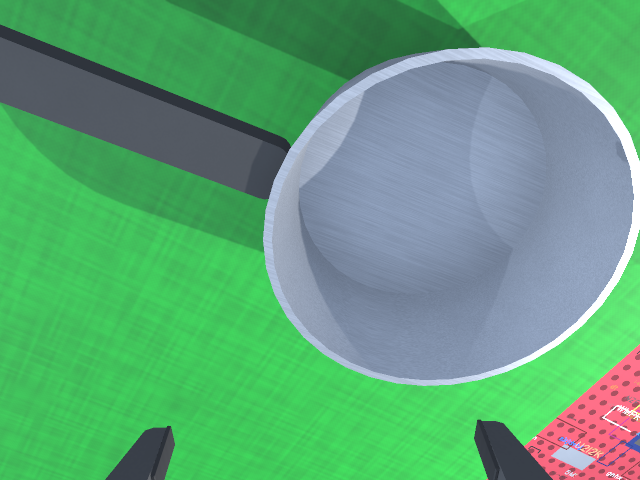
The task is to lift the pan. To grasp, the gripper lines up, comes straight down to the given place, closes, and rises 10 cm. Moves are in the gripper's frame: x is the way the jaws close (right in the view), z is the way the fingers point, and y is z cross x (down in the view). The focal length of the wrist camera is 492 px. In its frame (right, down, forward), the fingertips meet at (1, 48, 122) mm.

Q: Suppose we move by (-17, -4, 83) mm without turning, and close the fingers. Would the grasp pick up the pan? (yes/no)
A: no

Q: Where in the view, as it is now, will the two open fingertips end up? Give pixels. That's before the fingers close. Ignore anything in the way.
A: (181, 257) and (371, 254)

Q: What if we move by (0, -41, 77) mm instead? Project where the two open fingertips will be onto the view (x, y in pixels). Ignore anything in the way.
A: (211, 173) and (426, 168)

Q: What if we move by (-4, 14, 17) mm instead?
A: (181, 419) and (438, 414)
